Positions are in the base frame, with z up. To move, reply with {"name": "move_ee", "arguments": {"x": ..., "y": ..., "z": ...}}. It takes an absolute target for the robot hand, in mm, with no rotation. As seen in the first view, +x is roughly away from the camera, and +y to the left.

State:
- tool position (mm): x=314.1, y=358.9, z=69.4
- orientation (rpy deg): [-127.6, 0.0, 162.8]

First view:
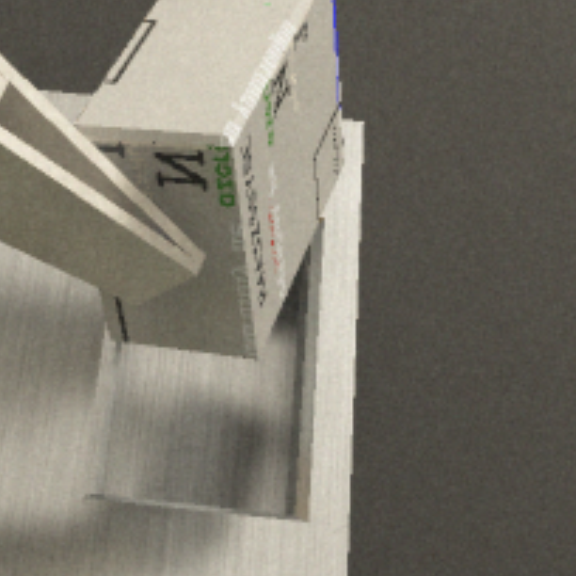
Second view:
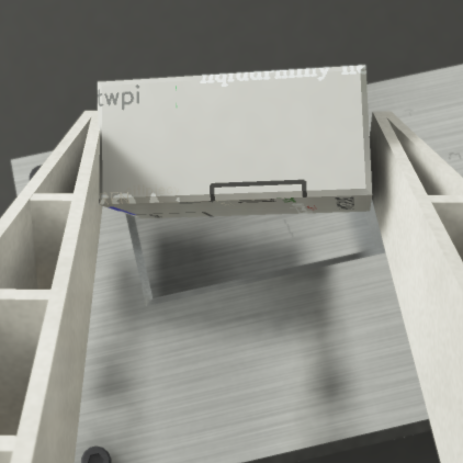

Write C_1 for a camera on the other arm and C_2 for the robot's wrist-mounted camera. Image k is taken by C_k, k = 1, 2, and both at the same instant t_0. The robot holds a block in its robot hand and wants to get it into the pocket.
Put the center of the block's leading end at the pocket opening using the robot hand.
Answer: {"name": "move_ee", "arguments": {"x": 312.1, "y": 360.5, "z": 50.8}}
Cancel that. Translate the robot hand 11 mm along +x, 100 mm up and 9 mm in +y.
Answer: {"name": "move_ee", "arguments": {"x": 325.1, "y": 367.9, "z": 169.4}}
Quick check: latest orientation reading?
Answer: [-127.6, 0.0, 162.8]
